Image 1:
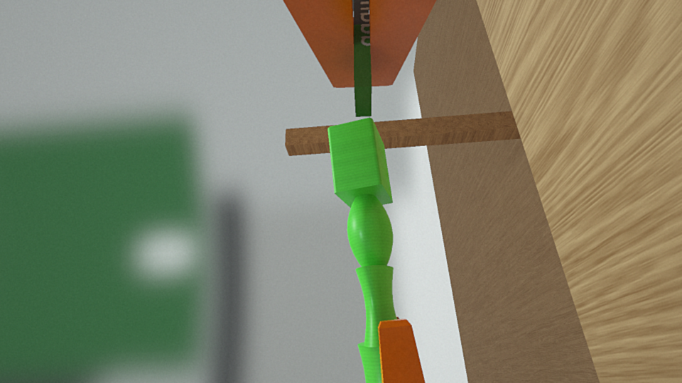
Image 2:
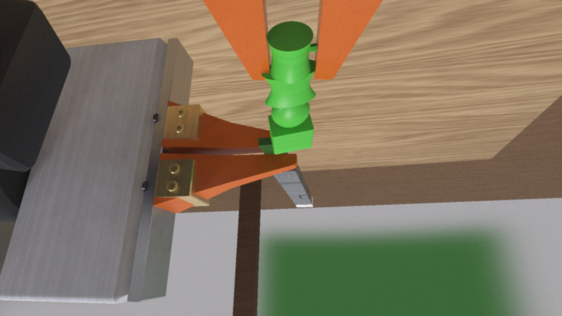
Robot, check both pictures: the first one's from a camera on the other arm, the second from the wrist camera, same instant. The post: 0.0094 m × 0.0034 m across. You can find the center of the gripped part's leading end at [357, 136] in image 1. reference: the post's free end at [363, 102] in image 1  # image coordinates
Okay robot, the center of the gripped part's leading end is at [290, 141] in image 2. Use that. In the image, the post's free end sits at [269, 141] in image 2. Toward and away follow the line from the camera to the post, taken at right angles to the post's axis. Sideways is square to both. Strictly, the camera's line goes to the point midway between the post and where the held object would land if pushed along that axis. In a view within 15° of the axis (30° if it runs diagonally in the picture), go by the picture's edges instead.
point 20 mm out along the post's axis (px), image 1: [365, 190]
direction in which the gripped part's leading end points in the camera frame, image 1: [-0.10, -0.95, 0.30]
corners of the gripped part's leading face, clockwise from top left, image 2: [270, 134], [306, 127], [311, 147], [274, 155]
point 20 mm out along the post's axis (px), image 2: [257, 120]
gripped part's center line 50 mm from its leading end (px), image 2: [290, 52]
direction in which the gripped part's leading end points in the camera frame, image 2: [0.04, 0.43, 0.90]
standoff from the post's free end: 1.7 mm
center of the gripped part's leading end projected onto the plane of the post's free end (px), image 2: [291, 142]
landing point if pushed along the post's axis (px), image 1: [357, 130]
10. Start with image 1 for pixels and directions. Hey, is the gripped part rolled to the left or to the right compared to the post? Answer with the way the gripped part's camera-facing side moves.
left
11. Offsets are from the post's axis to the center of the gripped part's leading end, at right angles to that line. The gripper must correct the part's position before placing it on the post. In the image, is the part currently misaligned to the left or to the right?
To the left
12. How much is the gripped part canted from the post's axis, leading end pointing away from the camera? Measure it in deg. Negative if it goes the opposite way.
-9
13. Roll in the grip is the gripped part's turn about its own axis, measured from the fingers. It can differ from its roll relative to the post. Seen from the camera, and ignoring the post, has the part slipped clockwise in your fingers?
No
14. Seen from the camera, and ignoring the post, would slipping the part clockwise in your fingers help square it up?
Yes
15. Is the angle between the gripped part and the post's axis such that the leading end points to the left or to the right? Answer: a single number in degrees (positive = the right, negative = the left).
-6
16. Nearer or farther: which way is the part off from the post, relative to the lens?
Farther
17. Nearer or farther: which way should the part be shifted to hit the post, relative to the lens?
Nearer
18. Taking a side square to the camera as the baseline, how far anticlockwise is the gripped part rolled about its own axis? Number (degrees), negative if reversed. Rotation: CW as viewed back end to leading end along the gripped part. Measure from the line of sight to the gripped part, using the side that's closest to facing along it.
10
